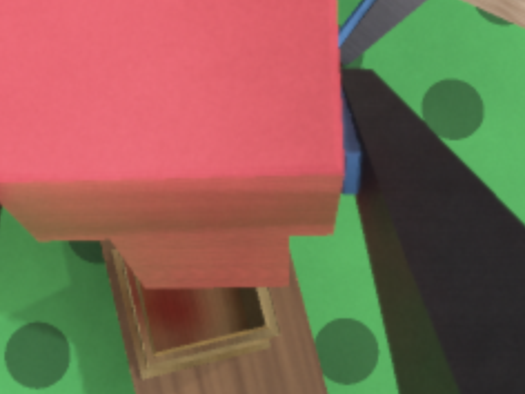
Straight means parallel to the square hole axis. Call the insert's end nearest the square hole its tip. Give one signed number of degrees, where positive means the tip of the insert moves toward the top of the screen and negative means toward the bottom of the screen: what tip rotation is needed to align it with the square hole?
3.5
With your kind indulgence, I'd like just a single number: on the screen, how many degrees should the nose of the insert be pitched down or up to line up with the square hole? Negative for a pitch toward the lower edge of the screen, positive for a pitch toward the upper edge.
+3.5°
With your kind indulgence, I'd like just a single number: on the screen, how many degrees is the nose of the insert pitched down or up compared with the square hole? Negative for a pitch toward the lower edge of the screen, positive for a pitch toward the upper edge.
-3.5°
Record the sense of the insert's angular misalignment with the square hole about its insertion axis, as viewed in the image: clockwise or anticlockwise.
clockwise
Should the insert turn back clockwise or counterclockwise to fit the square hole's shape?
counterclockwise
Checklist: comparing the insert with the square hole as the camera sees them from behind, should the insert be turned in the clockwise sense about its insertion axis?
No
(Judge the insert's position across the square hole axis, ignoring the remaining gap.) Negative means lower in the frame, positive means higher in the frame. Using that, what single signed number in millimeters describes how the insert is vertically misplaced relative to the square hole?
+7.3 mm
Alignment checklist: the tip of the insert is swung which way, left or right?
right
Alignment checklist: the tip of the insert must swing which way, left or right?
left
